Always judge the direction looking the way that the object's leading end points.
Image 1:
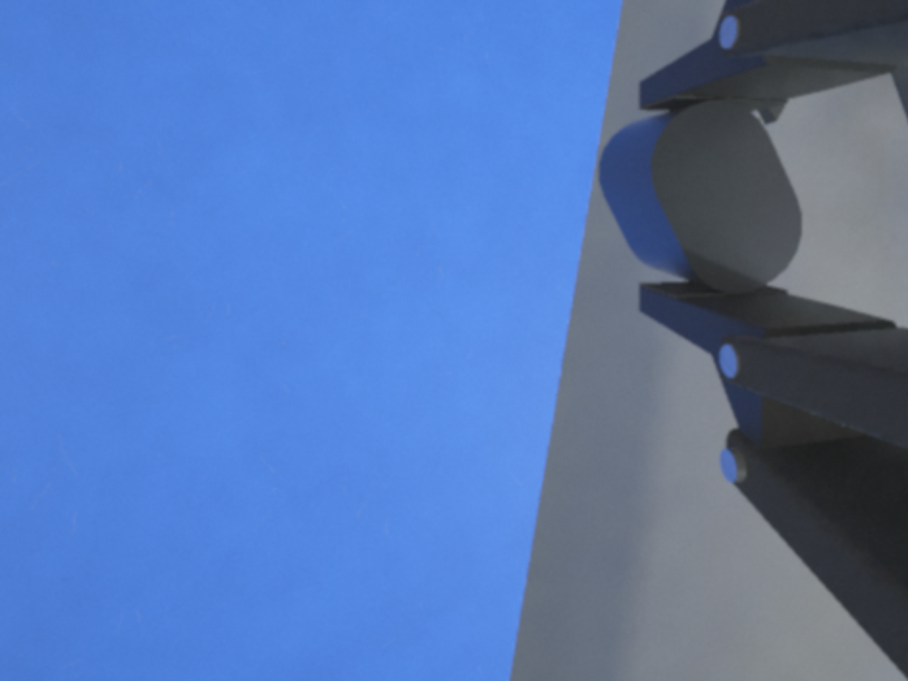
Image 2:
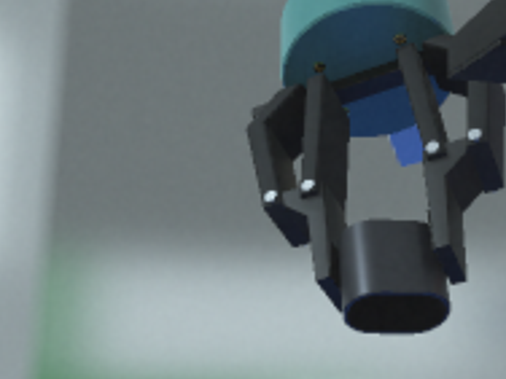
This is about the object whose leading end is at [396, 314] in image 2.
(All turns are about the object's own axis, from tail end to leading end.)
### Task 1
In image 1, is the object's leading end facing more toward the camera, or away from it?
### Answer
Away

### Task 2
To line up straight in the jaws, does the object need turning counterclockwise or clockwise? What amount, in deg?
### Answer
Clockwise, 28°

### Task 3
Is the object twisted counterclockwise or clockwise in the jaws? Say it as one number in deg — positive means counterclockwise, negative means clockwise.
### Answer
+28
